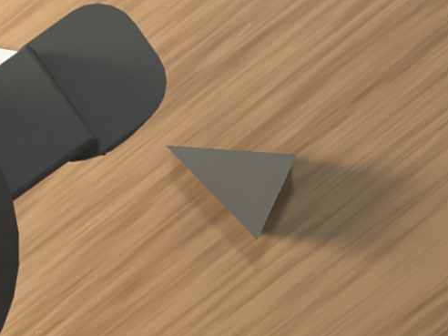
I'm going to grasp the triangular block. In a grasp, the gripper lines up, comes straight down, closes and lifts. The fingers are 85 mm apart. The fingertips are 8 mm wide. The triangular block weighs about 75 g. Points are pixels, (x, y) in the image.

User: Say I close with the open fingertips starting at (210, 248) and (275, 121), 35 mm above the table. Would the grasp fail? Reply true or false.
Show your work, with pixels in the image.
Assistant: Way in: clear.
The fingers overlap it by 7 mm from their tips.
Width at the pads: 41 mm
Once gripped, the pads press on it about 20° from head-on.
Weight: about 75 g
Center of mass: (239, 179), 3 mm horizontally from the middle of where it's gripped
The pads can hold that.
Answer: false
